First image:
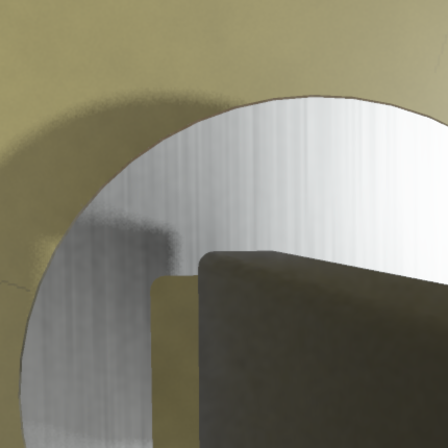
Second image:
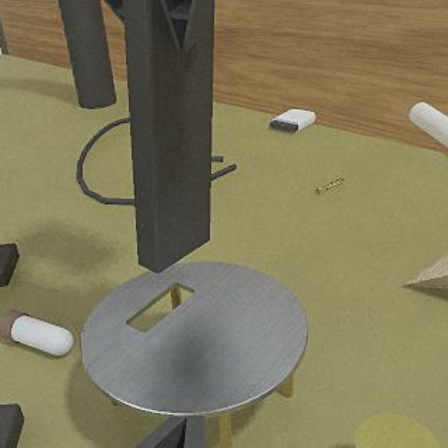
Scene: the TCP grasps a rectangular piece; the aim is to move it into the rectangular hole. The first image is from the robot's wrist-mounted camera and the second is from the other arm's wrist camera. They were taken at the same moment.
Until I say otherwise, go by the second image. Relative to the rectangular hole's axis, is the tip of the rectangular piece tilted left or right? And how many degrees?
5° left

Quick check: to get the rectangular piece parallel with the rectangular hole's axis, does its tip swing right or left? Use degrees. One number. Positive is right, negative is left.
5

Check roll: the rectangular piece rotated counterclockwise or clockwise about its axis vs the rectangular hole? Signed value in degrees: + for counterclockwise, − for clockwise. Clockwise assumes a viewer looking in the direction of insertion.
-1

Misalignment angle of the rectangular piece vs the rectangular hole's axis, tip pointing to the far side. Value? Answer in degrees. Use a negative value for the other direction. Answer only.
-1

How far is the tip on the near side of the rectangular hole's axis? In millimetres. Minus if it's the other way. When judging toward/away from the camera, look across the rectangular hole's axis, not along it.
-0.5

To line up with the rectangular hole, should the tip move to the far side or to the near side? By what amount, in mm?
0.5 mm to the near side

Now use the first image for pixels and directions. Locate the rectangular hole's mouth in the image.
(191, 384)

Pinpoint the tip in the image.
(243, 380)

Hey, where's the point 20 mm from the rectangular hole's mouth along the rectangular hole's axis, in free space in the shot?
(197, 417)

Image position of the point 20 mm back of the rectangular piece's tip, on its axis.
(268, 407)

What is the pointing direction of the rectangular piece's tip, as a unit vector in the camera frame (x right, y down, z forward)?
[-0.03, 0.01, 1.00]

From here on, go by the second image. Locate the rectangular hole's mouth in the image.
(161, 306)

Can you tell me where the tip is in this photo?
(175, 253)

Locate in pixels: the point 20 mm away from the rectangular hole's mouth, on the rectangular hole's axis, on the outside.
(156, 268)

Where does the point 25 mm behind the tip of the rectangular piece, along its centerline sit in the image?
(174, 199)

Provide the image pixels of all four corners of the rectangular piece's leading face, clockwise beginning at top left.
(140, 265), (190, 234), (208, 241), (158, 274)

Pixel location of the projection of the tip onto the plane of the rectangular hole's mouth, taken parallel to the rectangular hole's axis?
(181, 302)

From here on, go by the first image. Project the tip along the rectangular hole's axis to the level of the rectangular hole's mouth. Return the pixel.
(227, 343)
